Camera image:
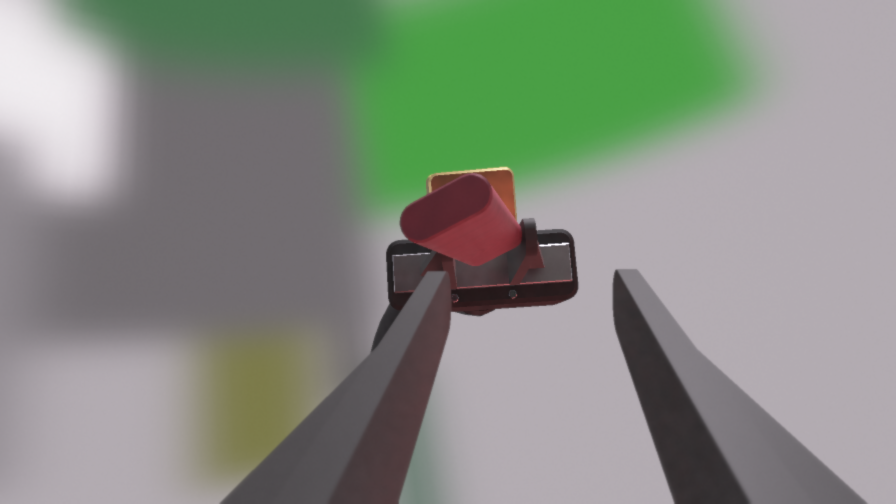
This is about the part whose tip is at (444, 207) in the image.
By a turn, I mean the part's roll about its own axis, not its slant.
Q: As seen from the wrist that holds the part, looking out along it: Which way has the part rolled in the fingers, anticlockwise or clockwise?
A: Clockwise

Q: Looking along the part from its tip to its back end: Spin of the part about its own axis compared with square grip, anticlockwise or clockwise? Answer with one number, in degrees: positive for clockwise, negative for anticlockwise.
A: -22

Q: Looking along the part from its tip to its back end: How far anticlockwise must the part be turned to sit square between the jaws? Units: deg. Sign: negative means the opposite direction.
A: -22

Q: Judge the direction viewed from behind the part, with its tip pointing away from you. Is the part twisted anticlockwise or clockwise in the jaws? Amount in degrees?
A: 22 deg clockwise
